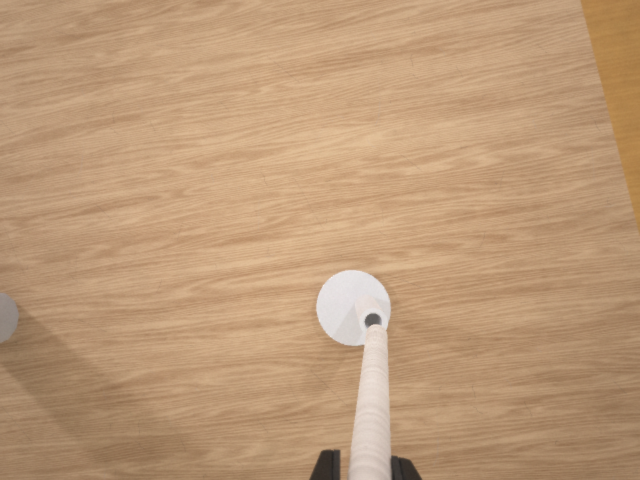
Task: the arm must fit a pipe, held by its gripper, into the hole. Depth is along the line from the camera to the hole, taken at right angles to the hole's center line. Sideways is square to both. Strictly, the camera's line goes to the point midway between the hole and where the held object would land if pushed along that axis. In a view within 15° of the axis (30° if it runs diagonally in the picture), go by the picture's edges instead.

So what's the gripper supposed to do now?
Tilt the pipe's tail end 12 degrees to the right and 5 degrees nearer to the camera, pivoting on its tip. Shift the pipe 1.4 mm to the right and 3.7 mm further from the camera. Then guide it straight in.
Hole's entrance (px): [373, 322]
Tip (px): [376, 334]
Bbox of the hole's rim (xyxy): [364, 313, 382, 331]
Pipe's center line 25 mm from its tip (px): [375, 356]
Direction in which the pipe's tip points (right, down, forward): [0.23, -0.08, 0.97]
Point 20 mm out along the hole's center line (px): [377, 330]
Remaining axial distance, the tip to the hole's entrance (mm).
Can't tell exactly at this size: roughly 22 to 45 mm. A closer look would help.
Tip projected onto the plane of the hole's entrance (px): [369, 318]
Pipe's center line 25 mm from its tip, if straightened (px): [383, 349]
